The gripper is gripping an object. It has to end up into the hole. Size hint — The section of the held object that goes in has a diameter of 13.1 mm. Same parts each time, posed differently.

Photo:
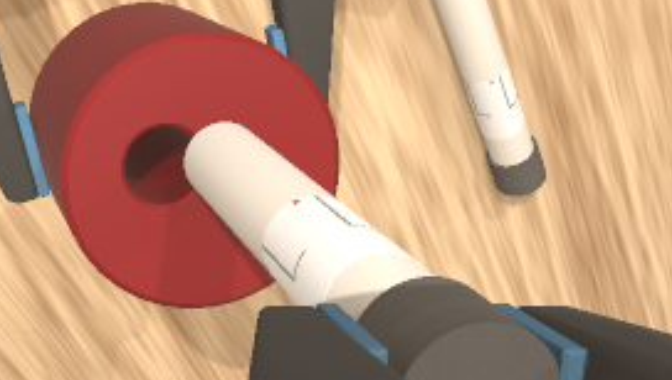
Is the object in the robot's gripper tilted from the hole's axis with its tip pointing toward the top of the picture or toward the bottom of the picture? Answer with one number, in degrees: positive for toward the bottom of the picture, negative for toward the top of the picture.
-1

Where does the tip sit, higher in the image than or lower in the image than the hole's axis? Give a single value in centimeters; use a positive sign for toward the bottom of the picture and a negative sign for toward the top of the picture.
-0.24

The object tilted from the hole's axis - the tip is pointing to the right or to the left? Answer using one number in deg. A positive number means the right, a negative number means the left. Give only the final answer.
0

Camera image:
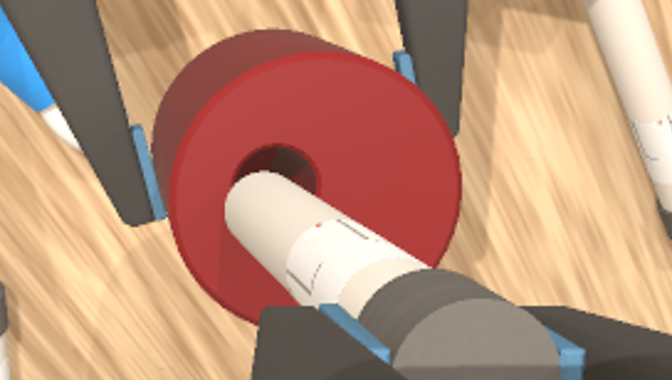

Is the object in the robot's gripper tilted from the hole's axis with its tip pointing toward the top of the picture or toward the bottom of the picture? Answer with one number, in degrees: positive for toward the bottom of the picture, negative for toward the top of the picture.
3

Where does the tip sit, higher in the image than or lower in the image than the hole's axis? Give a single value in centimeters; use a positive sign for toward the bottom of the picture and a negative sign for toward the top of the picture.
0.35

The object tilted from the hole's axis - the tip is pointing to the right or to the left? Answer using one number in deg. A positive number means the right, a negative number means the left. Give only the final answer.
-3
